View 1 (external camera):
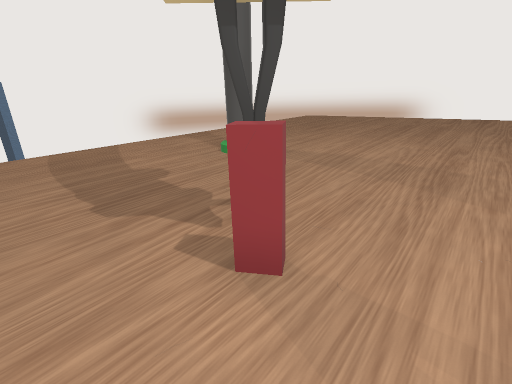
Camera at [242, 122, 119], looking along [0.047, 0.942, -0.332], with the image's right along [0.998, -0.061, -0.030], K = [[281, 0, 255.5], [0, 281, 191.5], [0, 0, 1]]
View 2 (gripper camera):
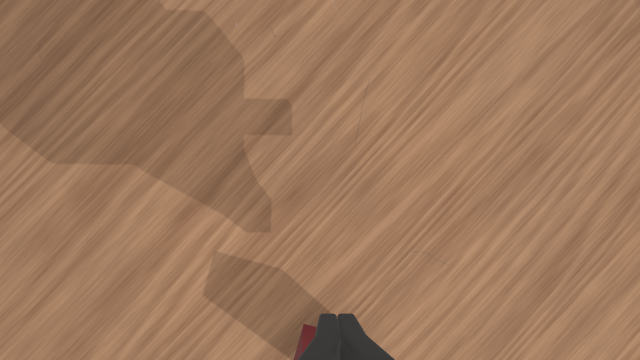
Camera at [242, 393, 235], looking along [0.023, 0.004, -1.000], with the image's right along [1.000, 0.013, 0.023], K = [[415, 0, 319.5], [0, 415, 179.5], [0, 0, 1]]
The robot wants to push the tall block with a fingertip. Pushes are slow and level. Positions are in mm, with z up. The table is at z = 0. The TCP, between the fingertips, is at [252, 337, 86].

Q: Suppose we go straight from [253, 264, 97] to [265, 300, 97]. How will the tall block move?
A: It starts to tip over.
